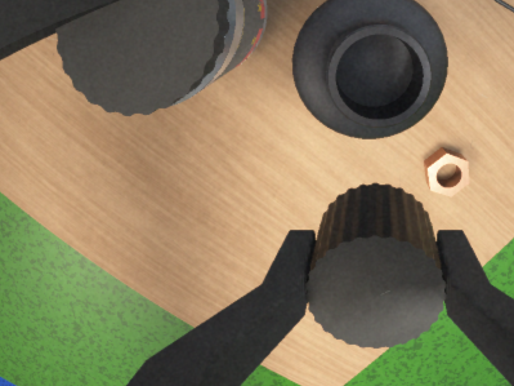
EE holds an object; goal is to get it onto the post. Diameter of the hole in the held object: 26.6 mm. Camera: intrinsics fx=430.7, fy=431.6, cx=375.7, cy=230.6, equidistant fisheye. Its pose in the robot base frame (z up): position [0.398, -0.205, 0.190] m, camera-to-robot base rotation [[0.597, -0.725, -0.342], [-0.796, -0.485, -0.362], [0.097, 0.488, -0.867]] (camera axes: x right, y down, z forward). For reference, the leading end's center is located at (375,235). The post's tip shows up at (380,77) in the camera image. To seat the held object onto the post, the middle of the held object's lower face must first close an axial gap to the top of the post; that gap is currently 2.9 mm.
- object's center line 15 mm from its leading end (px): (375,266)
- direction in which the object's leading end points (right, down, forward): [0.00, -0.48, 0.88]
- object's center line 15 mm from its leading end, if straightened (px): (382,267)
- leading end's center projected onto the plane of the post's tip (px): (374,230)
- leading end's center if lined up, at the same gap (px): (381,79)

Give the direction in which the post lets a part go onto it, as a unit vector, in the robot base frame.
[0.00, 0.00, -1.00]

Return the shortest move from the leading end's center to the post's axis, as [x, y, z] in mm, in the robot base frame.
[33.8, 23.8, 0.0]

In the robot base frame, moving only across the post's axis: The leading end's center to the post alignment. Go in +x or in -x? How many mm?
33.8 mm +x

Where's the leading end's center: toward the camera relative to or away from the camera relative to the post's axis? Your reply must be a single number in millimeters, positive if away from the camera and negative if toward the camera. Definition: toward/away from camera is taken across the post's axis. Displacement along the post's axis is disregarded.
39.4

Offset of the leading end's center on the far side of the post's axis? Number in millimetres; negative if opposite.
39.4

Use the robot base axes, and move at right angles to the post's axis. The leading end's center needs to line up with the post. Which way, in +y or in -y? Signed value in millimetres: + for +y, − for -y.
23.8

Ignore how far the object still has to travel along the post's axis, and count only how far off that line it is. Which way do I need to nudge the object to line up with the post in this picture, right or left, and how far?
Right, 12.3 mm

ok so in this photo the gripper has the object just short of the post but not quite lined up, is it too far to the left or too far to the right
too far to the left

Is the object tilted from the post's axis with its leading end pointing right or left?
right

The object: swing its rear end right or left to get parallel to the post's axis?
right
